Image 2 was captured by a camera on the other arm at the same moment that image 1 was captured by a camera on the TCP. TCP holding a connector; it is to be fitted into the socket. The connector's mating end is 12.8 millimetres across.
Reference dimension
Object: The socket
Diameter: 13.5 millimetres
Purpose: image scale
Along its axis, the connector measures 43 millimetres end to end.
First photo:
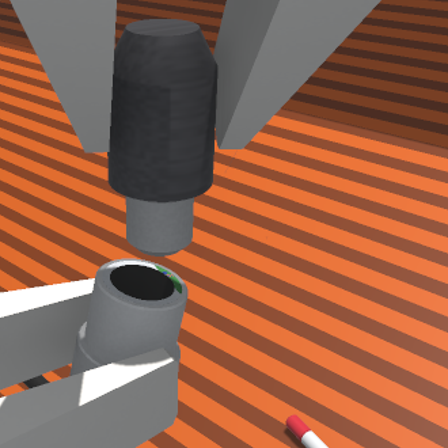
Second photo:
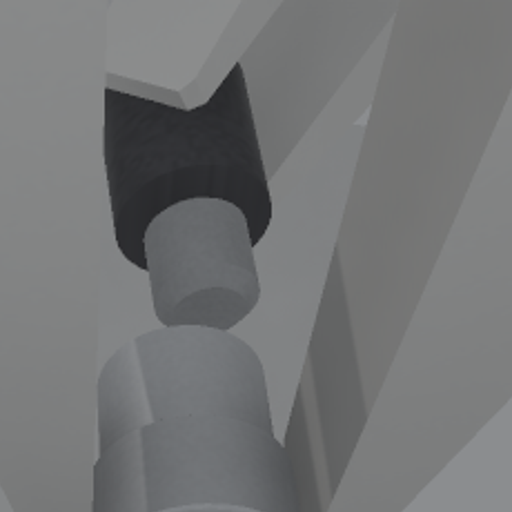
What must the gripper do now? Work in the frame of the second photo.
Tilt the connector's tail end 3° right and 10° away from the camera, pivoting on its leading end. Shift the connector 4.3 mm left. Then slide it straight in.

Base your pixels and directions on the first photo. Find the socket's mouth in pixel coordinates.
(142, 282)

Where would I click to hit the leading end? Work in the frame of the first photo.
(159, 244)

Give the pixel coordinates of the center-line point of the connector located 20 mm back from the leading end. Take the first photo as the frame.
(160, 149)

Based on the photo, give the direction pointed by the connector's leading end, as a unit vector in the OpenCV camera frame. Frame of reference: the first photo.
[0.02, 0.92, 0.39]

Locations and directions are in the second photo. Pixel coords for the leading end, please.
(209, 312)

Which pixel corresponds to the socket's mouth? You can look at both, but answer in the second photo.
(179, 385)

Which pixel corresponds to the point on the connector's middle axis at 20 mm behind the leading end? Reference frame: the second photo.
(186, 187)

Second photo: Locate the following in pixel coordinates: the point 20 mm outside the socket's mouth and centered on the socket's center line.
(168, 270)

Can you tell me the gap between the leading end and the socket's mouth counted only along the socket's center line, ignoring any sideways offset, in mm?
11.3

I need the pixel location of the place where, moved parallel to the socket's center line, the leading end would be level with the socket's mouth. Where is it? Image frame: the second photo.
(217, 379)

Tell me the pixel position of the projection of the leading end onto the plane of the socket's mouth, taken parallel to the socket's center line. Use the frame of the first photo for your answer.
(148, 293)

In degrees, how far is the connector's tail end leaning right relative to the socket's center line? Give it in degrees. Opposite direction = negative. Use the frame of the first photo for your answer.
-10
